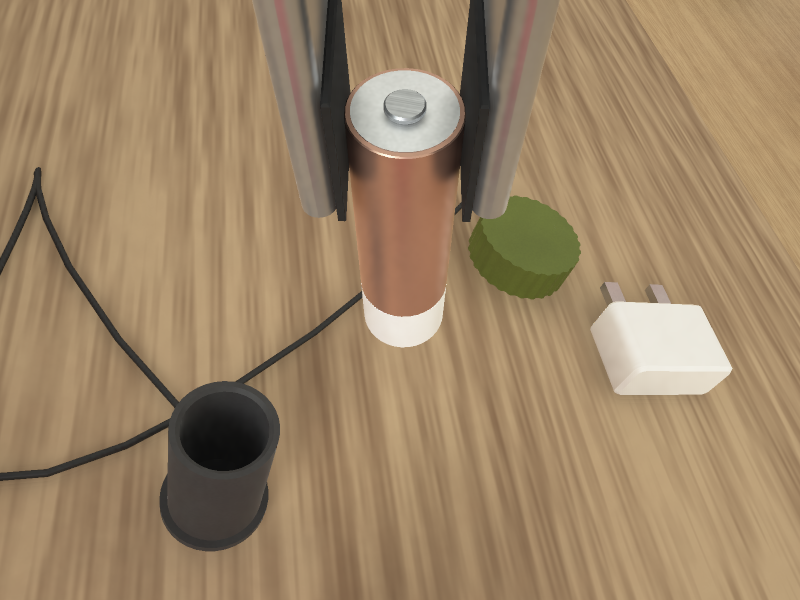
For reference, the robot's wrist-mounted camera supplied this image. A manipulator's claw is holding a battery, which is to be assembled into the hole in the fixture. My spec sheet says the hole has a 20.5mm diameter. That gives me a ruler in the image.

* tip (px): (403, 312)
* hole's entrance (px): (225, 428)
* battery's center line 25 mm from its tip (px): (404, 254)
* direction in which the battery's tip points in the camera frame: [-0.01, 0.48, 0.88]
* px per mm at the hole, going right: 4.3
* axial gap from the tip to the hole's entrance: 28.1 mm
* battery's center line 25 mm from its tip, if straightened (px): (436, 241)
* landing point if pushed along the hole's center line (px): (375, 374)
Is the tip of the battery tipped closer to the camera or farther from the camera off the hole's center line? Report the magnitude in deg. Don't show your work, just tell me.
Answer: 12.7° farther
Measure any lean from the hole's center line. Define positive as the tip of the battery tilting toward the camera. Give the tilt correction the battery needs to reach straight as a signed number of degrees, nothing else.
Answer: 12.7
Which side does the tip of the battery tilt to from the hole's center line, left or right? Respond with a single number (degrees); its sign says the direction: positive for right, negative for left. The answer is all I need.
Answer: 13.1
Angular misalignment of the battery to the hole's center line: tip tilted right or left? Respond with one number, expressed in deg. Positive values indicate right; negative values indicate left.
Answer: 13.1
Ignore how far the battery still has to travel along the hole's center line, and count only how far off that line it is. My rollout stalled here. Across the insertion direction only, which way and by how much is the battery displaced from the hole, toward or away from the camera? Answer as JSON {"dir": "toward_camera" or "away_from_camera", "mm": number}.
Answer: {"dir": "away_from_camera", "mm": 26.8}
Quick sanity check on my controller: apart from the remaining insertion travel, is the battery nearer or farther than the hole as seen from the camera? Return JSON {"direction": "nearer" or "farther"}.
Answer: {"direction": "farther"}
